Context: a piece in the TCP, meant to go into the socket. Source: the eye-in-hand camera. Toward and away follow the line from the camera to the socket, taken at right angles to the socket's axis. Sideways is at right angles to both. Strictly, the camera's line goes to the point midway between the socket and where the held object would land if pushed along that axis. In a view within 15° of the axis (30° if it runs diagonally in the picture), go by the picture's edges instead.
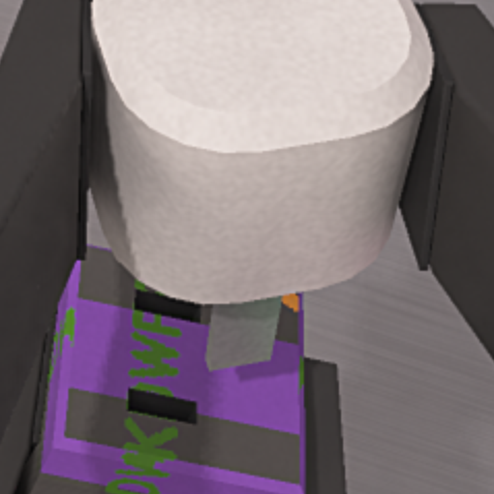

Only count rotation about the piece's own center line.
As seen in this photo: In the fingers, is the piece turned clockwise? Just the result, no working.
No
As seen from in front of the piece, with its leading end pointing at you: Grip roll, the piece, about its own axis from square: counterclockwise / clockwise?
Clockwise
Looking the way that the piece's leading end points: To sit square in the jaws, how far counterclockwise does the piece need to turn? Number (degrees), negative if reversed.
-13.9
